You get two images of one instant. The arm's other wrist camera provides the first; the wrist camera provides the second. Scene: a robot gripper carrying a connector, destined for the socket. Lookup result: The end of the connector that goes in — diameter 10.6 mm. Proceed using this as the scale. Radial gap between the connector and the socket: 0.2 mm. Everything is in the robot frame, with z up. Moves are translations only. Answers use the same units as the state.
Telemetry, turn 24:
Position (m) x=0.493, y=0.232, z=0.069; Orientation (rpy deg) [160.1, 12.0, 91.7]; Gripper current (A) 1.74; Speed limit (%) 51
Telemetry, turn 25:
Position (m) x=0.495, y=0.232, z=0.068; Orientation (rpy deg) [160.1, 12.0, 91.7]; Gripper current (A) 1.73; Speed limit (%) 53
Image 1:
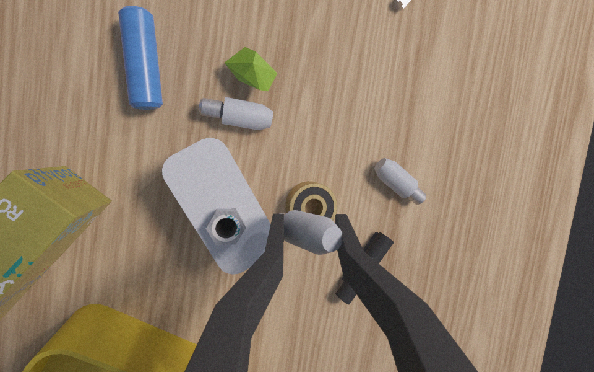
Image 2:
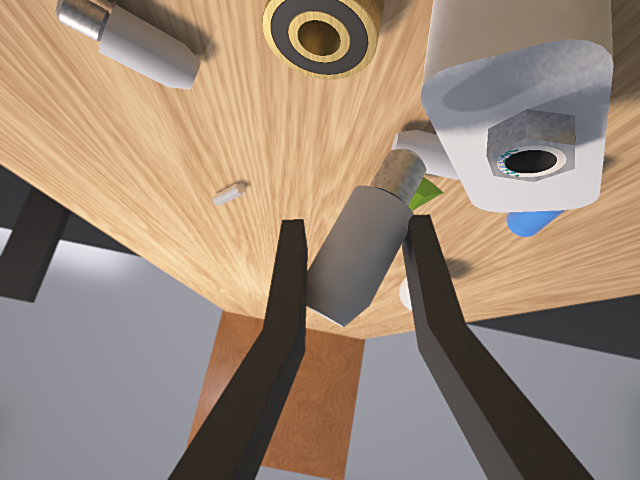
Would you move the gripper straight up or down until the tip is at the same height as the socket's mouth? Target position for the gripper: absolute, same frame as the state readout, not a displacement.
x=0.495, y=0.232, z=0.066

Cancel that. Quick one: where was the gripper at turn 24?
x=0.493, y=0.232, z=0.069
